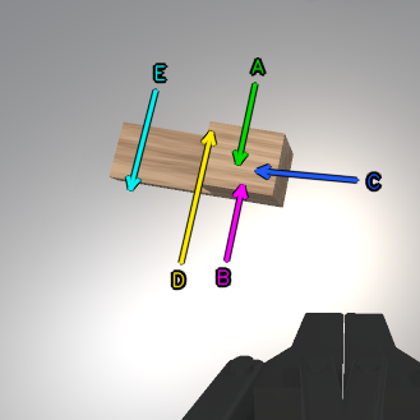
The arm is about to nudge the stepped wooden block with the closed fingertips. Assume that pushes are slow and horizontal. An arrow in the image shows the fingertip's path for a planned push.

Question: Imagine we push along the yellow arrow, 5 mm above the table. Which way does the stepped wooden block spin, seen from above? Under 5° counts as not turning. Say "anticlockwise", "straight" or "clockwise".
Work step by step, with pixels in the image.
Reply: The push goes from [181, 262] to [211, 133].
In the image, it goes mostly up.
The center of mass is at [226, 165]. Projected to the push's height, it's at [231, 169].
The push's line passes left of the center of mass.
Pushing up, left of the center of mass, turns it clockwise.
Answer: clockwise
